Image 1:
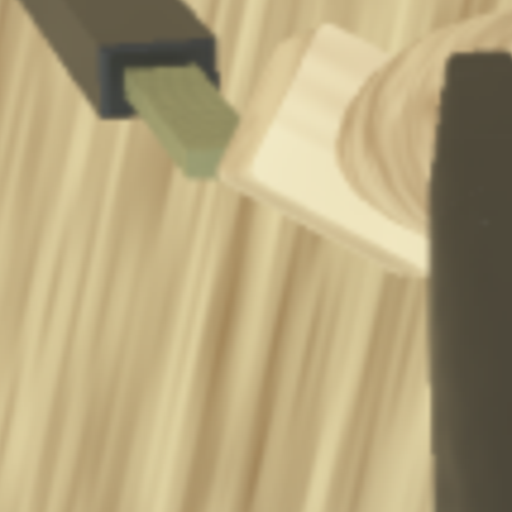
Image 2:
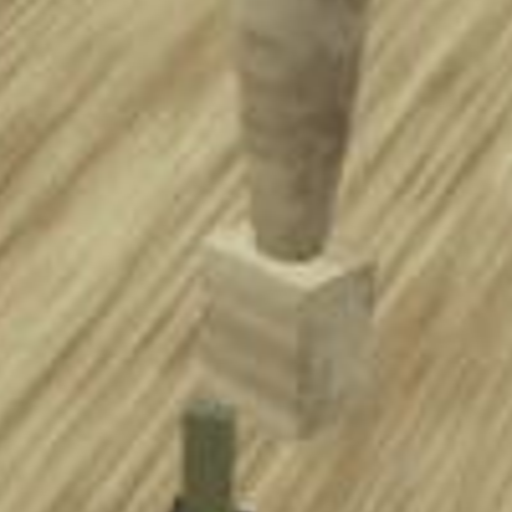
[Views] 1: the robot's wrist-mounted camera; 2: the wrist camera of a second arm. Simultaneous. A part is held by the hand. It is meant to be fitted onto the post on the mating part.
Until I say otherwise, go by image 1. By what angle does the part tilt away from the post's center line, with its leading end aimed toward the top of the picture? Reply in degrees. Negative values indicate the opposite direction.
-18

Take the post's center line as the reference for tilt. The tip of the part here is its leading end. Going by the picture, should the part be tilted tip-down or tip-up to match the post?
tip-up

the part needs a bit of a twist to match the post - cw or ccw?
ccw

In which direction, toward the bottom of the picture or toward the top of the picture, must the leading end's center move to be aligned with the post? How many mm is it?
Down, 1.3 mm

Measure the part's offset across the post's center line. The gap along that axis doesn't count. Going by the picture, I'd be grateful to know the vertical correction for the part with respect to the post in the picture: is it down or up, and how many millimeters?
Down, 1.3 mm

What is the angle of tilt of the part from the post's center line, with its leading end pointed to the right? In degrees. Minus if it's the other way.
6

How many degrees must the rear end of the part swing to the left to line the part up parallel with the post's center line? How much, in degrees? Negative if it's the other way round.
-6
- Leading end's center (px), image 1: (341, 156)
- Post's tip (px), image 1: (227, 163)
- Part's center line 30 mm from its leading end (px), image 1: (427, 148)
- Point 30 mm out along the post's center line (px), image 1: (347, 312)
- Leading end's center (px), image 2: (281, 400)
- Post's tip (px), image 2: (211, 408)
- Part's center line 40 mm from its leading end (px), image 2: (300, 24)
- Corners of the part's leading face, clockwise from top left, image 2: (196, 392), (268, 357), (368, 408), (296, 447)
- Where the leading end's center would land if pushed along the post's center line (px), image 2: (280, 417)
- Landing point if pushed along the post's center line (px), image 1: (329, 143)
